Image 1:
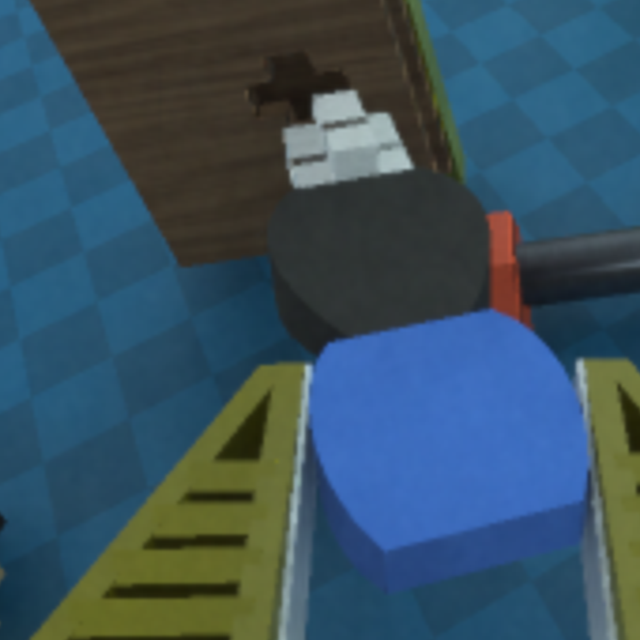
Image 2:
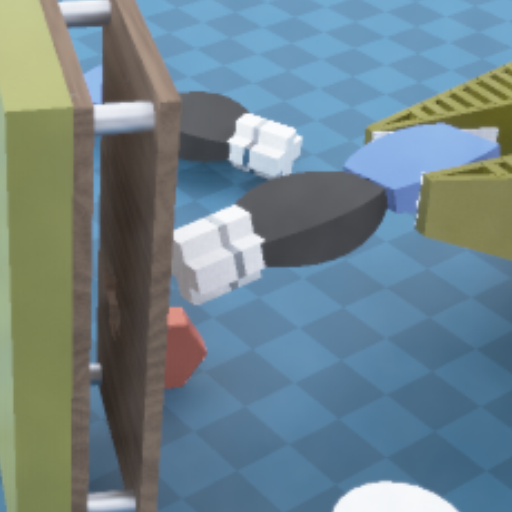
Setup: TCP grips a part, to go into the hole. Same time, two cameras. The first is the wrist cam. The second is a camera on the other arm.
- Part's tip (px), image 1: [337, 137]
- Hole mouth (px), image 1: [299, 95]
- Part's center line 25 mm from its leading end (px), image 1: [370, 229]
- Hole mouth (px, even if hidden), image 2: [128, 299]
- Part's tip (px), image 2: [180, 270]
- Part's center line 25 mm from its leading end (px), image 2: [280, 227]
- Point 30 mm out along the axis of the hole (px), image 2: [269, 286]
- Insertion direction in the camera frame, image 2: [-0.99, 0.09, -0.10]
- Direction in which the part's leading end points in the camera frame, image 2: [-0.89, 0.37, -0.25]
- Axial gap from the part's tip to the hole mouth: 12.6 mm
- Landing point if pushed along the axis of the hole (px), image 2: [122, 275]
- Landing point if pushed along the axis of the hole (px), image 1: [343, 83]

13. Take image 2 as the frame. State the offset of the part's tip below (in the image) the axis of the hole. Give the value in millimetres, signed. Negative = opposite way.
-5.1

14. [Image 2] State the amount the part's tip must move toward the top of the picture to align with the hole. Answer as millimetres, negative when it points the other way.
-5.1

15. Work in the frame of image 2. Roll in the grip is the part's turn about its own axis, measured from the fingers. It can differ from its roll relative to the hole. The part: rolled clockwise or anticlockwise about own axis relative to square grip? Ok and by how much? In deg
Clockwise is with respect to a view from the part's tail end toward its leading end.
Anticlockwise, 1.5 deg

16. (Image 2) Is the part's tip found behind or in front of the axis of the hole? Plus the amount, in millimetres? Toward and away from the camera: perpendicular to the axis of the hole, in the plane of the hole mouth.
Behind, 5.4 mm

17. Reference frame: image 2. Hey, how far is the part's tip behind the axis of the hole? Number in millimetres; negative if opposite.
5.4

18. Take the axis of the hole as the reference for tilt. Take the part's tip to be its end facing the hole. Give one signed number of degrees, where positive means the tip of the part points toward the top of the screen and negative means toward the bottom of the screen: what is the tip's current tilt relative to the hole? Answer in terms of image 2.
-17.2

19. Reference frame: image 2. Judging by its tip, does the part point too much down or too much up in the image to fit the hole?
down

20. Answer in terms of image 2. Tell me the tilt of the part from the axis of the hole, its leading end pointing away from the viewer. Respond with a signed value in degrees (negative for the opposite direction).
-9.0

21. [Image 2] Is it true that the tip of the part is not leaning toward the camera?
No

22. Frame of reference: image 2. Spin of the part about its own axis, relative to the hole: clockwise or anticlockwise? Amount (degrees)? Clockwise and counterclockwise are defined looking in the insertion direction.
Clockwise, 12.0 deg

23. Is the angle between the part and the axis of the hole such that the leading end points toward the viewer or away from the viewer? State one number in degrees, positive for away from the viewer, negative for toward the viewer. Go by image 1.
14.7

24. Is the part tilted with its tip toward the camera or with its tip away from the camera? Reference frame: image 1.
It's tilted 14.7° with its tip away from the camera.
